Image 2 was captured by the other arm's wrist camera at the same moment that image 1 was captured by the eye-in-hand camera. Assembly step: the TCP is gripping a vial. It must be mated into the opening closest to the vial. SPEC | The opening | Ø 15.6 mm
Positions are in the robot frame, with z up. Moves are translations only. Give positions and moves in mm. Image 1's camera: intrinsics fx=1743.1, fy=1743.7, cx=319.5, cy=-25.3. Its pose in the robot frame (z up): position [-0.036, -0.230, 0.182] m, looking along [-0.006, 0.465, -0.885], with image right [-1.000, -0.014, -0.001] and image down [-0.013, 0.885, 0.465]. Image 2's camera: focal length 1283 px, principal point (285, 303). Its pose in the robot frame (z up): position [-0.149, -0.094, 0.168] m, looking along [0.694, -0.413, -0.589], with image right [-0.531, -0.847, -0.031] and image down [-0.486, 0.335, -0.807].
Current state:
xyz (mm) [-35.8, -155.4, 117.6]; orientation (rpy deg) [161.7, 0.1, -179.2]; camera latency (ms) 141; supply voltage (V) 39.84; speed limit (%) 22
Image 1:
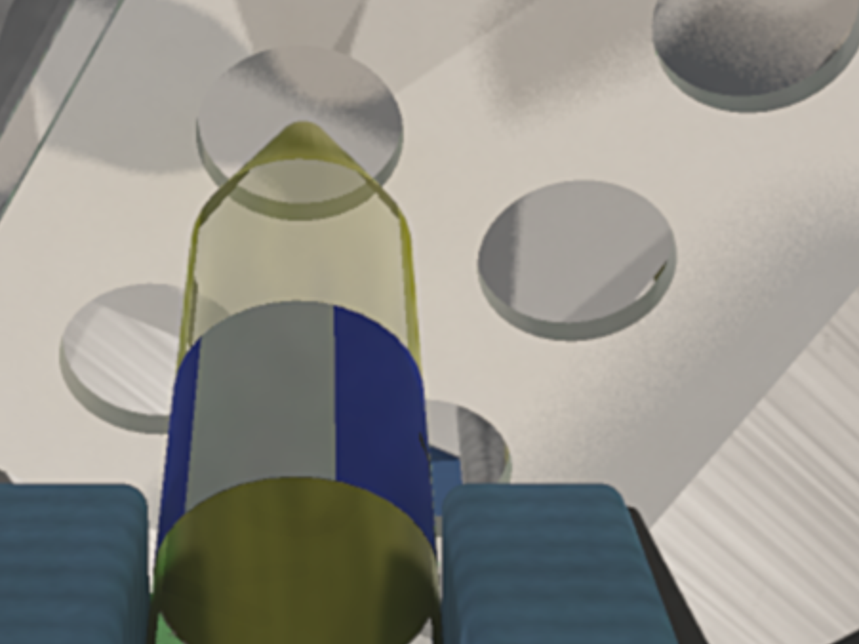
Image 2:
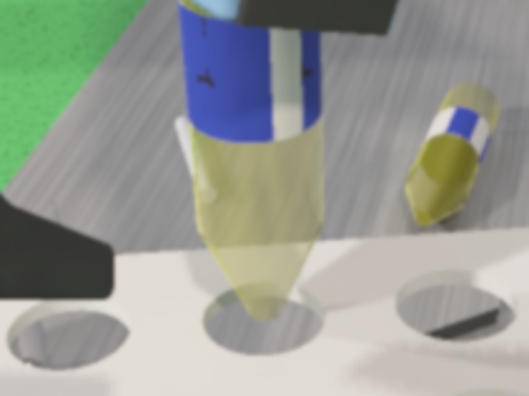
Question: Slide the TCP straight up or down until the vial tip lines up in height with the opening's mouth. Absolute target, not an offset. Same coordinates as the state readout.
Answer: [-35.8, -155.4, 116.6]
